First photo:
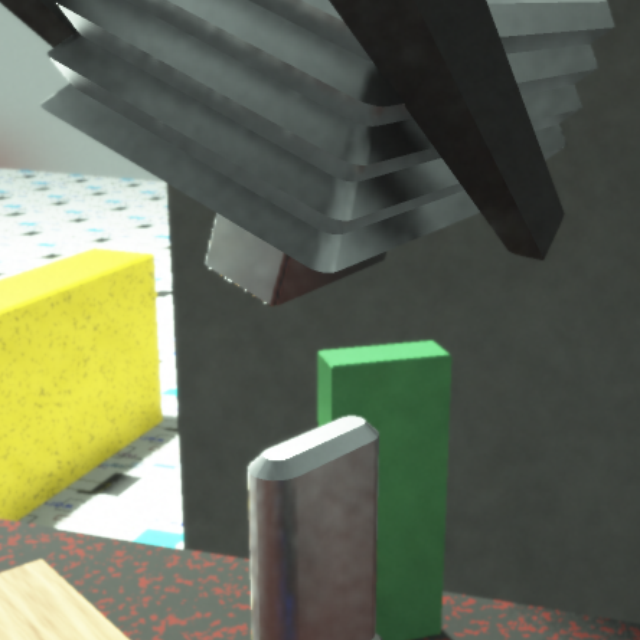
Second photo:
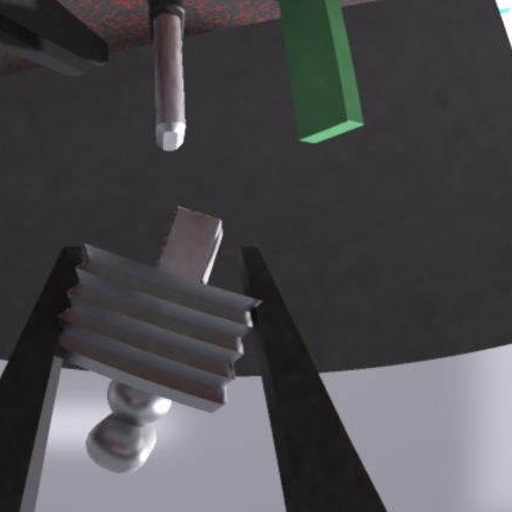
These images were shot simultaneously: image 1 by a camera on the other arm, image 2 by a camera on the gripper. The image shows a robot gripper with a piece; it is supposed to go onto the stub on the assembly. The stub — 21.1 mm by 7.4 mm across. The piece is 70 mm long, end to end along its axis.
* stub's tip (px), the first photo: (316, 437)
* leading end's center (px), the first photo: (300, 262)
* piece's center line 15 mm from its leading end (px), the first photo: (329, 160)
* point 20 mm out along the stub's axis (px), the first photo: (316, 287)
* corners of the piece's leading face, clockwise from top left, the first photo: (201, 264), (322, 224), (386, 261), (273, 309)
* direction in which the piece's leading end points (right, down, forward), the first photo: [-0.33, 0.83, 0.45]
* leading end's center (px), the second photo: (201, 222)
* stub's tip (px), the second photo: (170, 141)
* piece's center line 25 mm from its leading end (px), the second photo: (170, 311)
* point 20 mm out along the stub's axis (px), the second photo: (172, 216)
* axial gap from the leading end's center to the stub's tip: 21.0 mm
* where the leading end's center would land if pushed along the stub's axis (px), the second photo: (197, 146)
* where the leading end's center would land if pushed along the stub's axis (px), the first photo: (301, 411)
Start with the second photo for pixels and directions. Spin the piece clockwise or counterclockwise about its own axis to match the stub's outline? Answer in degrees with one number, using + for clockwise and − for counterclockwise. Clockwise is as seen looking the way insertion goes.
8
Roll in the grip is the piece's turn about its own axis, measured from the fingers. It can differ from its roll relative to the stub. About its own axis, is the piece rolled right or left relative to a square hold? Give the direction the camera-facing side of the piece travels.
left
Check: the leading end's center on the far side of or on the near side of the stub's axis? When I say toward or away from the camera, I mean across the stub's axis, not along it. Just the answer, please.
far side
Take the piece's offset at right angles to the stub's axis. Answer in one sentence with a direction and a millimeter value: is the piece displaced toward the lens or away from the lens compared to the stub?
It is displaced 5.7 mm away from the lens.
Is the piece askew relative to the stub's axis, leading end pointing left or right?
right
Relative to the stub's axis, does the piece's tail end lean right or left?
left
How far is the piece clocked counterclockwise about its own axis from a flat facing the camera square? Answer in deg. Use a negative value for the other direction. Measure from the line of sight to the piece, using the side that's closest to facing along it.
6
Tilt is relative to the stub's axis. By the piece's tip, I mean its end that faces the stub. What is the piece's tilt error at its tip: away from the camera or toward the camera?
The tip is off by 2° away from the camera.
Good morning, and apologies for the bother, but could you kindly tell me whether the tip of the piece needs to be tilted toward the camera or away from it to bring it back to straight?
Toward
